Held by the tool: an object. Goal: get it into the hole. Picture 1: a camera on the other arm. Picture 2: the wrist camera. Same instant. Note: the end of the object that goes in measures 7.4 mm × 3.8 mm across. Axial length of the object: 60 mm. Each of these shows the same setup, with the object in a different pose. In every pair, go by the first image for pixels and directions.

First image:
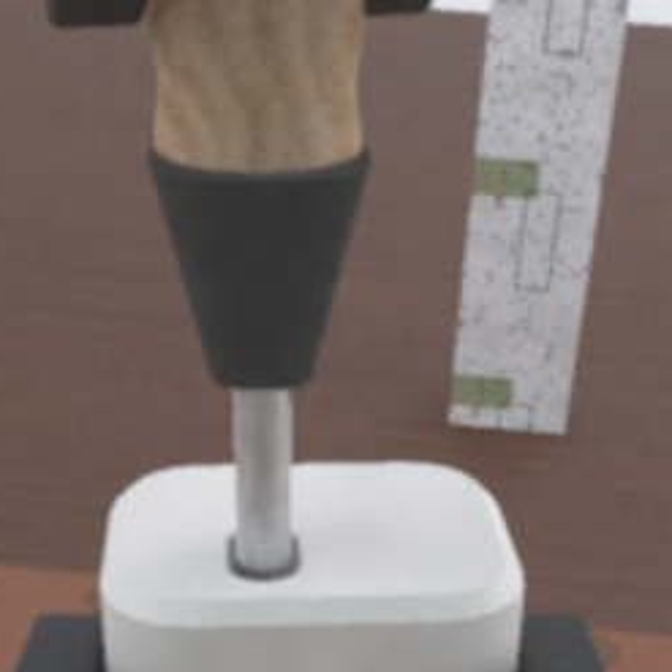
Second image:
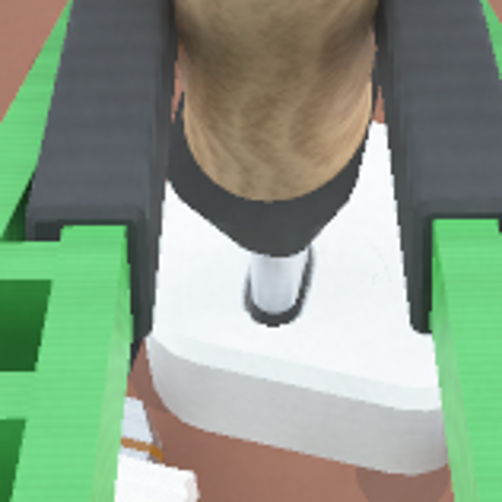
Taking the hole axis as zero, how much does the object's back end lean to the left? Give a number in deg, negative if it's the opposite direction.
0
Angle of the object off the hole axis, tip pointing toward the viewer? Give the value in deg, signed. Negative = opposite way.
0
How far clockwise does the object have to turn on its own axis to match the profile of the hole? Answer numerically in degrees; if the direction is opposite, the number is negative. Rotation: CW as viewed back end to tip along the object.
0
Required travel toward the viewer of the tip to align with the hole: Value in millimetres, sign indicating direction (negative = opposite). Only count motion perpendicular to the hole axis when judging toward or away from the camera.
0.3
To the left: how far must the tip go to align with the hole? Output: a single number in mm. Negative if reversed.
0.0
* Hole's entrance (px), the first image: [263, 552]
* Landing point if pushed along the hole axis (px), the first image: [263, 550]

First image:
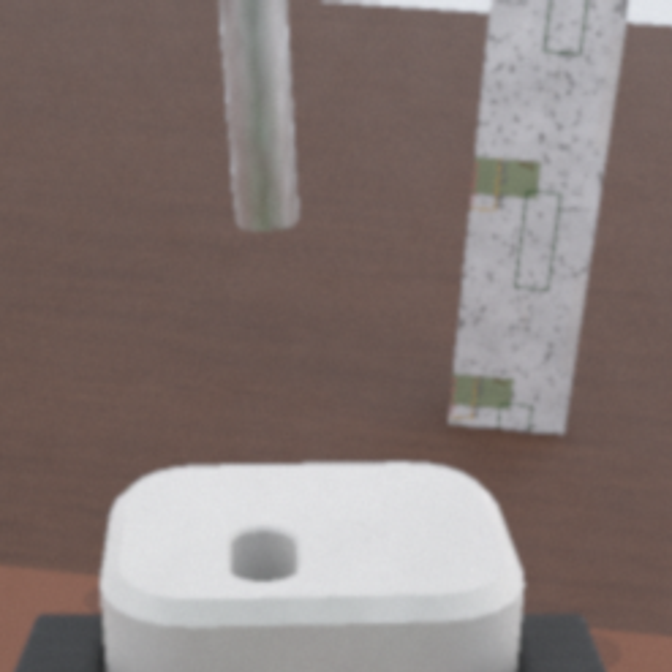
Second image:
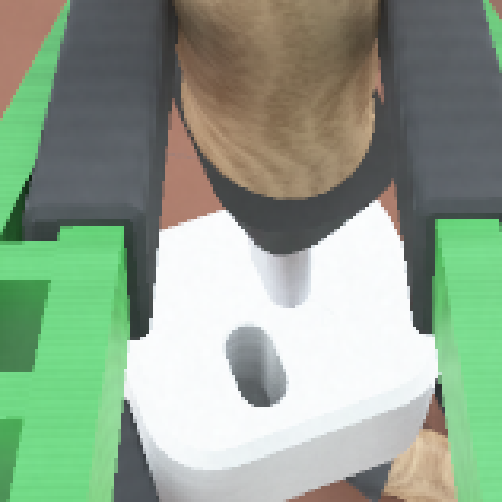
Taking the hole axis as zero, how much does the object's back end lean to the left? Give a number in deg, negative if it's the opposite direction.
3
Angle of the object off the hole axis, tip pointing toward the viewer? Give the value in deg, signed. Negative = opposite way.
0
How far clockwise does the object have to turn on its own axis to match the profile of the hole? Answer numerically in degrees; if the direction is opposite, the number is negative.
1
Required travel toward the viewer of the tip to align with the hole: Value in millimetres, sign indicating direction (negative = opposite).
-2.2
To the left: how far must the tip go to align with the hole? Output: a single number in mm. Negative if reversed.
0.4
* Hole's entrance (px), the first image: [263, 552]
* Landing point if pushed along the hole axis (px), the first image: [269, 566]

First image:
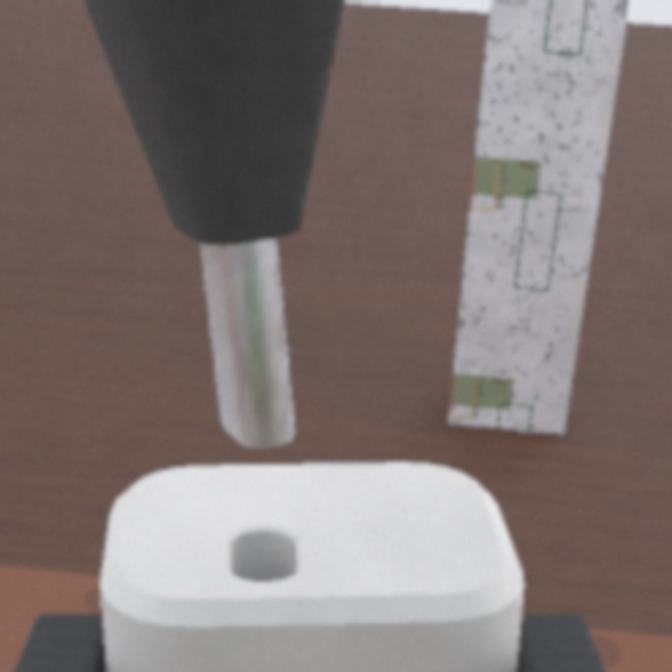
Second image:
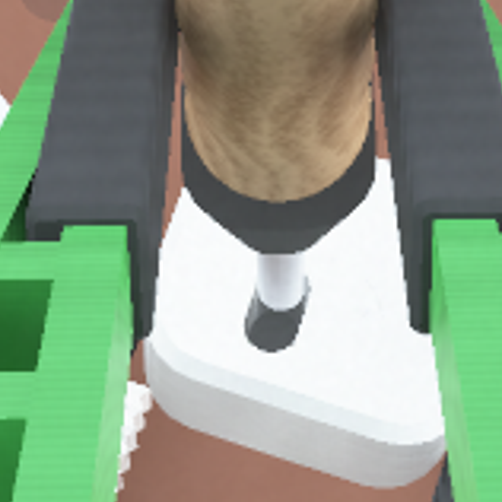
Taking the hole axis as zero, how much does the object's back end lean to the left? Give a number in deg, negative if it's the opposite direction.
5
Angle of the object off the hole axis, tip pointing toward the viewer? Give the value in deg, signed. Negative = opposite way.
3
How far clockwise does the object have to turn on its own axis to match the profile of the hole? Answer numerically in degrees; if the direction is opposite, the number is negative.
18
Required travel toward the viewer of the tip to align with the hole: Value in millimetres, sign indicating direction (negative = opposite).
-0.3
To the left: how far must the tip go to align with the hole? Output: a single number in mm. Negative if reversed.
-0.3
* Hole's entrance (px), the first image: [263, 552]
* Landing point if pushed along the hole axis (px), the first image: [259, 554]

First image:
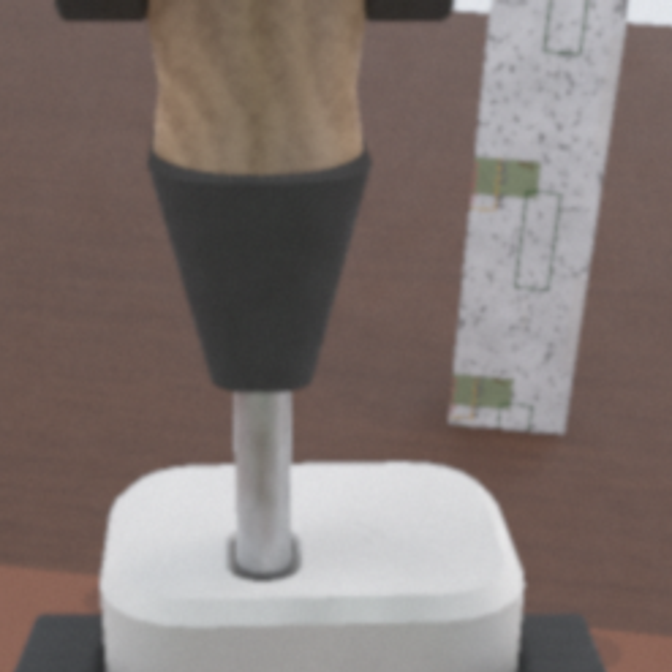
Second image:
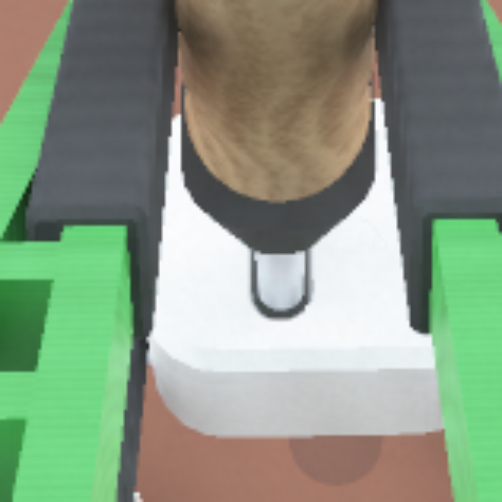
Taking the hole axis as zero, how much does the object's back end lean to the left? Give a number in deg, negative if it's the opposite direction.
0
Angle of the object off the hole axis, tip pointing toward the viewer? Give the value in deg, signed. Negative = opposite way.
0
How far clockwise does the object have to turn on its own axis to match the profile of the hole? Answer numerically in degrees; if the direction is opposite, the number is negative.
0
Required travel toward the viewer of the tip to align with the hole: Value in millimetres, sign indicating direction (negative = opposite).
0.0
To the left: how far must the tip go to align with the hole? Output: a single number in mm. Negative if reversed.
0.0
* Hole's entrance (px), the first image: [263, 552]
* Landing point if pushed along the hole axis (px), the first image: [263, 552]

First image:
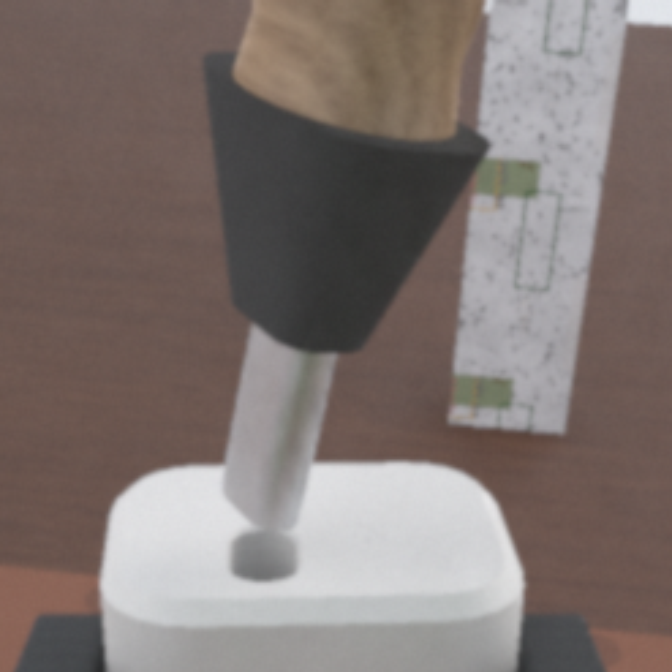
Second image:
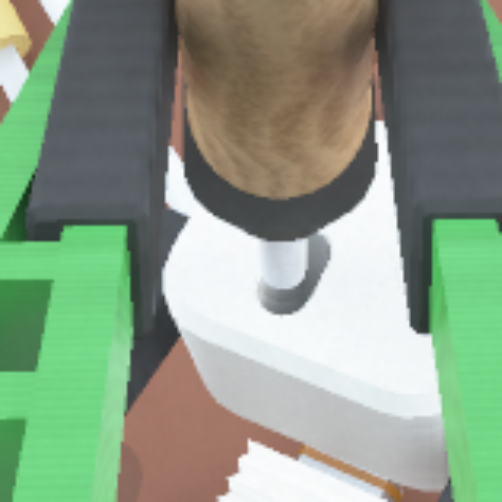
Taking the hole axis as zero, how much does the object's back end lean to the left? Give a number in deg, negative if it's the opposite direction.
-11
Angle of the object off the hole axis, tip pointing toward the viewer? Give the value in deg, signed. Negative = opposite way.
-2
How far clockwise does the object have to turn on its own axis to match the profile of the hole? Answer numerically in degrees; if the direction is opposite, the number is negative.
28
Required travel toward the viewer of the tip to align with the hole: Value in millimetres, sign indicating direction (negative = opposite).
-0.1
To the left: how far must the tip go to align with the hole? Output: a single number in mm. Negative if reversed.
-0.3
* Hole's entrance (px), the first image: [263, 552]
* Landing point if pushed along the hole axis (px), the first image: [259, 553]

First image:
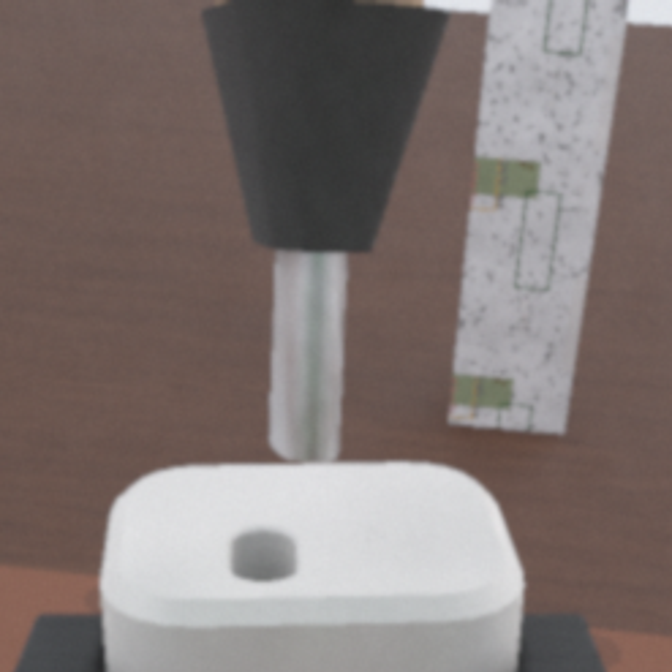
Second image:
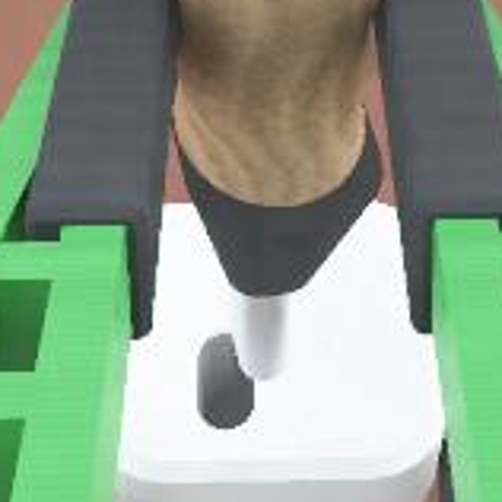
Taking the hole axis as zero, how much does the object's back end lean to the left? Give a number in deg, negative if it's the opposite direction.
-2
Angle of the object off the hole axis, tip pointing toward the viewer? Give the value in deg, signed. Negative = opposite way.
11
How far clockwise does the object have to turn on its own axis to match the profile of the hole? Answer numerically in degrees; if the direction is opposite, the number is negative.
12
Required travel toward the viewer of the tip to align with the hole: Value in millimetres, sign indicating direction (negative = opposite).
0.2
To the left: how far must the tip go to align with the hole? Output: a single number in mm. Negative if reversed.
2.8
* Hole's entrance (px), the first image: [263, 552]
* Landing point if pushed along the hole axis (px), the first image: [302, 551]
